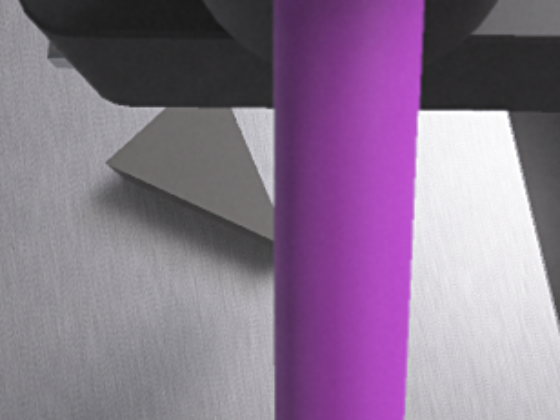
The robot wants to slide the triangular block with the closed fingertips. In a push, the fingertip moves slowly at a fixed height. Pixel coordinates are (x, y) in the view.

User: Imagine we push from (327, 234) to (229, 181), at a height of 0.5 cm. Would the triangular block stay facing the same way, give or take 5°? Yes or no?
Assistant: No
